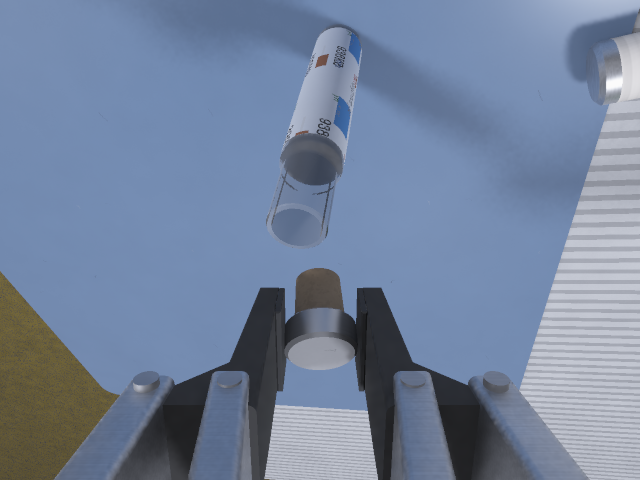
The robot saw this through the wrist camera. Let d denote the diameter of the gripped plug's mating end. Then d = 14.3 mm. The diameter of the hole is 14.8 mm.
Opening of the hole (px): (296, 227)
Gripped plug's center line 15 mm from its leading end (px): (320, 324)
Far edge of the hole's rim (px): (293, 245)
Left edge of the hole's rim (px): (271, 222)
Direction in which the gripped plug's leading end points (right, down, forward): [-0.04, -0.75, 0.67]
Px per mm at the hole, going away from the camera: 2.5
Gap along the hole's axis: 5 mm
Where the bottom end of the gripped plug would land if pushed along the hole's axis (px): (320, 268)
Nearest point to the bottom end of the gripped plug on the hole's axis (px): (293, 241)

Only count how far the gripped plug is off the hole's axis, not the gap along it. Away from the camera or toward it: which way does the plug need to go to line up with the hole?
toward

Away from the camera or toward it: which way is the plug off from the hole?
away

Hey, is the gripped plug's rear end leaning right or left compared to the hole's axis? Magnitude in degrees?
10° right

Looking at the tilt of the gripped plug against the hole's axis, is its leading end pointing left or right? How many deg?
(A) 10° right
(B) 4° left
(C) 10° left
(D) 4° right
C

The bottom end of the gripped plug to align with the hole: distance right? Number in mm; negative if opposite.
-9

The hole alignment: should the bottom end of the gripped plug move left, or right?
Left
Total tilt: 10°
